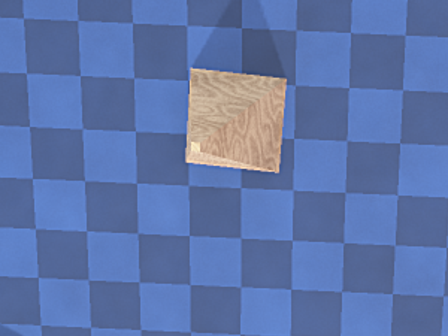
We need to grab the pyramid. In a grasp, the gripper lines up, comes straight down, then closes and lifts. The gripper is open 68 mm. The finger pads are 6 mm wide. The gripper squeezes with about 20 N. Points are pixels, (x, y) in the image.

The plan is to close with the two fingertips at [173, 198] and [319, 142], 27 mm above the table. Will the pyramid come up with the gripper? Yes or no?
No
